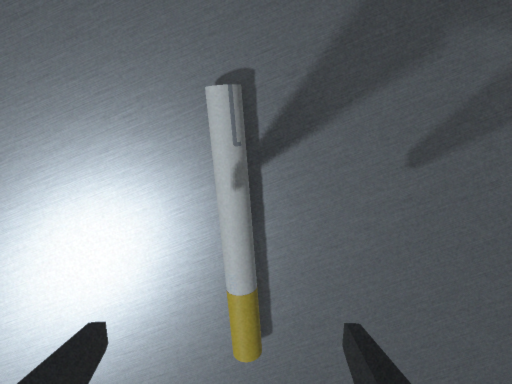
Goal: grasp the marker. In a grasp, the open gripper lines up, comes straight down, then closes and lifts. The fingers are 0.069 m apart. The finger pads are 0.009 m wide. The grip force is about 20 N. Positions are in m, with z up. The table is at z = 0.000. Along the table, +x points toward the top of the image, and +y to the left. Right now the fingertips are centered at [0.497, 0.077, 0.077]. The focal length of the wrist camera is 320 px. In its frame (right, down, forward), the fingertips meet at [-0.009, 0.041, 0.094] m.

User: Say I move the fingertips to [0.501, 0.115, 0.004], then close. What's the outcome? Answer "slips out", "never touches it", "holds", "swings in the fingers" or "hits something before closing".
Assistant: hits something before closing

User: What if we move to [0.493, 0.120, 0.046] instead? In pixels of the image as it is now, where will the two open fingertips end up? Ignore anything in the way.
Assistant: [34, 287] and [212, 288]

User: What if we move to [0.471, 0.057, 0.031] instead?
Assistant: [205, 311] and [357, 312]

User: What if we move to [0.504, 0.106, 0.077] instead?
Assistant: [4, 311] and [247, 313]

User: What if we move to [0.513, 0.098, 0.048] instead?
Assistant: [79, 240] and [268, 242]
